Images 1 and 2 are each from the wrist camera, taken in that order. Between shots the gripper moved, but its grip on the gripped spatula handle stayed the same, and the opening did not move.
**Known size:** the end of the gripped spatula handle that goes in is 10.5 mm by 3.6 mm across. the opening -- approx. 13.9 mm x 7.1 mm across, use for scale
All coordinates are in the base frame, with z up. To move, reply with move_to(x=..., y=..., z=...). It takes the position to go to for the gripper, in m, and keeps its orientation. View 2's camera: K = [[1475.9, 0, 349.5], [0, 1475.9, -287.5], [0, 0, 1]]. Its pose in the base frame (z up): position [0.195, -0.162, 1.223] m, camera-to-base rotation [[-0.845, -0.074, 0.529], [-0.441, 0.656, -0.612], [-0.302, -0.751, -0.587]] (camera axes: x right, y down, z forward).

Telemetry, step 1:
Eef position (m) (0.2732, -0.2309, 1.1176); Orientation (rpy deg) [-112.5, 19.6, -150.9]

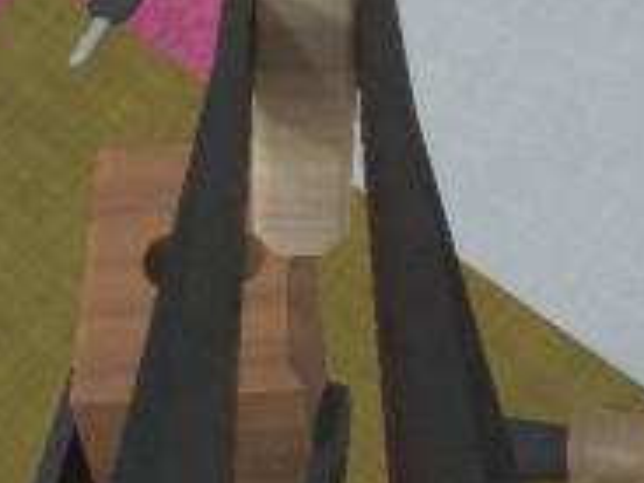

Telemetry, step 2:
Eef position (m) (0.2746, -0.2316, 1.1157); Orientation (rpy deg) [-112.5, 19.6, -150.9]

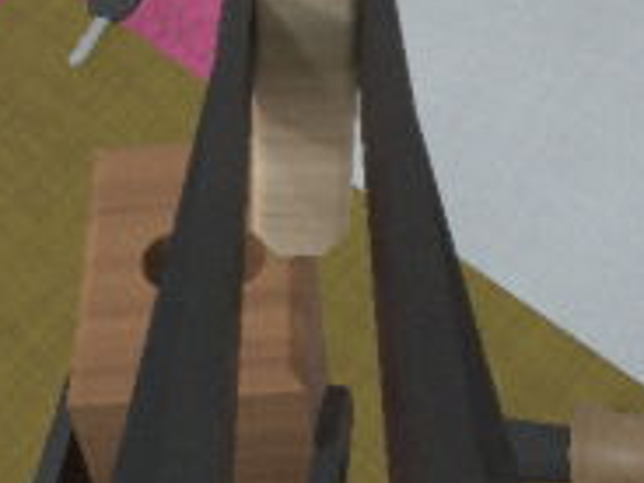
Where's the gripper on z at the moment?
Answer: 1.1157
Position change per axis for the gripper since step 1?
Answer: (0.0014, -0.0007, -0.0019)
